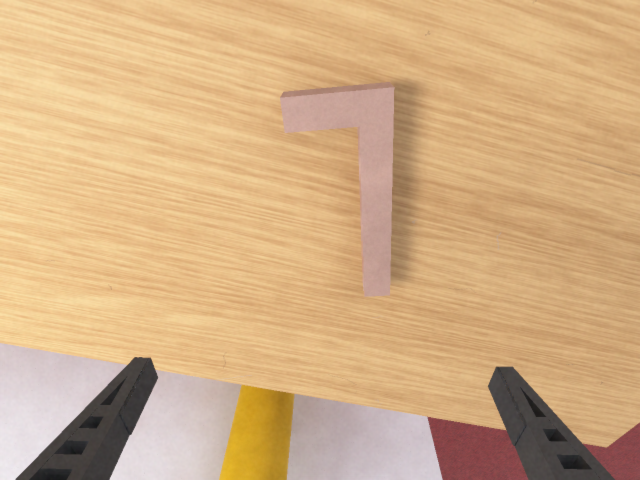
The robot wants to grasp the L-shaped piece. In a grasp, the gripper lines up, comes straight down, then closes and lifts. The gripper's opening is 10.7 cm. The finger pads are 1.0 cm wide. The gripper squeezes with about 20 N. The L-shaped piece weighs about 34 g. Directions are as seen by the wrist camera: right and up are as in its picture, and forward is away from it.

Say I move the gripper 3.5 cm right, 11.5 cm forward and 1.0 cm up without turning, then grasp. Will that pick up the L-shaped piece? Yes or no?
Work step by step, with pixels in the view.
Open fingertips: [292, 287] and [459, 291]
Their height above the table: 0.9 cm
Way in: clear.
The fingers overlap it by 0.6 cm from their tips.
Width at the pads: 1.5 cm
Once gripped, the pads press on it head-on.
Weight: about 34 g
Center of mass: [364, 184], 7.1 cm horizontally from the middle of where it's gripped
The pads can hold that.
Answer: Yes

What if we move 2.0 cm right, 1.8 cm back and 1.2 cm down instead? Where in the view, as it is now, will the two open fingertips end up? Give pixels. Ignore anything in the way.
[196, 435] and [599, 447]

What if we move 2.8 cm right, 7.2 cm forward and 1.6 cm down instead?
[272, 348] and [478, 353]

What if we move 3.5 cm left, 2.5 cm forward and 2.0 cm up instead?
[95, 294] and [370, 300]
